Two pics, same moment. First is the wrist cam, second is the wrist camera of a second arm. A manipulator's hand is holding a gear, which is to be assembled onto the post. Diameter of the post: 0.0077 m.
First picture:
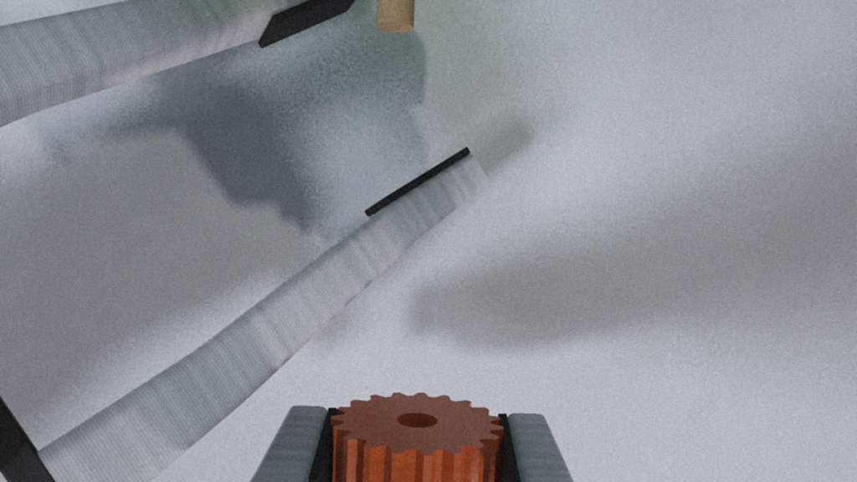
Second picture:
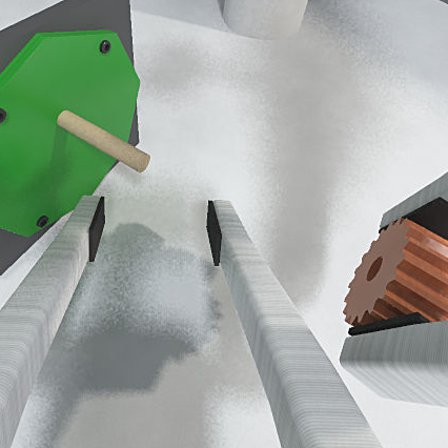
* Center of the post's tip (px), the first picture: [395, 27]
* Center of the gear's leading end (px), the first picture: [417, 420]
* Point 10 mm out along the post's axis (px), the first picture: [393, 76]
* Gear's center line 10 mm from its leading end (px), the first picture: [415, 466]
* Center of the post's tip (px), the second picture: [144, 163]
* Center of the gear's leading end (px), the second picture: [374, 268]
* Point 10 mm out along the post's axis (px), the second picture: [165, 175]
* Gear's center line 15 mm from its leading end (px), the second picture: [428, 301]
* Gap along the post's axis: 80.8 mm
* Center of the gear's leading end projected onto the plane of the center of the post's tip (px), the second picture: [156, 151]
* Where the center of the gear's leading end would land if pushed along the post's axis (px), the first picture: [432, 29]
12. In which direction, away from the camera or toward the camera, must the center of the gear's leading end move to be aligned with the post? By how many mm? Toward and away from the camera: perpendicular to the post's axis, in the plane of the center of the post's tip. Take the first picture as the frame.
Toward, 0.3 mm
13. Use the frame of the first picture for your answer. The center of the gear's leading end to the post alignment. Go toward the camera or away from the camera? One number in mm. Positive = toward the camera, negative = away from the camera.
0.3
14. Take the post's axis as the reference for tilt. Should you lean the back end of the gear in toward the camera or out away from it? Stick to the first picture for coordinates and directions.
toward
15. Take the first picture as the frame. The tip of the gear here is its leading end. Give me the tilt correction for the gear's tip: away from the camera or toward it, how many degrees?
Away from the camera, 6°
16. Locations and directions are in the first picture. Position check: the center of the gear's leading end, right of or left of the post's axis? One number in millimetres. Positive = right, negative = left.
7.8
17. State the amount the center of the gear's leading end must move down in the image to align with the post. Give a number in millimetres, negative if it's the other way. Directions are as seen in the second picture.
6.3
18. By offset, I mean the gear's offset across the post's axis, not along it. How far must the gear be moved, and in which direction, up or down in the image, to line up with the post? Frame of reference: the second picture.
6.3 mm down
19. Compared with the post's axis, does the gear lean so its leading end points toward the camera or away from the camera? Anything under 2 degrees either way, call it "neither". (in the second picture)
Toward
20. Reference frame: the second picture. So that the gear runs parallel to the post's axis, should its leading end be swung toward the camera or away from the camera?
Away
